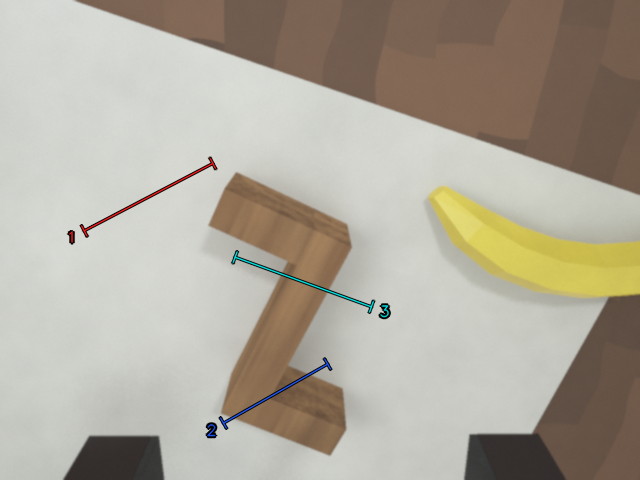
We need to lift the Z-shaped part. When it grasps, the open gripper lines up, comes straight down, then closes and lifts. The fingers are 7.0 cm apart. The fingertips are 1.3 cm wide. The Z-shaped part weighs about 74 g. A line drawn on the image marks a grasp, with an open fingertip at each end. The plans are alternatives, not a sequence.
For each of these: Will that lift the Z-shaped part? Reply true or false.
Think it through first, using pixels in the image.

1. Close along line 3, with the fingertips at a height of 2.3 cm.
Open fingertips: (235, 257) and (371, 306)
Way in: clear.
The fingers overlap it by 1.2 cm from their tips.
Width at the pads: 1.8 cm
Once gripped, the pads press on it head-on.
Weight: about 74 g
Center of mass: (284, 317), 2.5 cm horizontally from the middle of where it's gripped
The pads can hold that.
Answer: true

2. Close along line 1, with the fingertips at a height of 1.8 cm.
Open fingertips: (84, 230) and (212, 163)
Way in: clear.
Between the pads: nothing. They close 0.6 cm to the side of it.
Answer: false
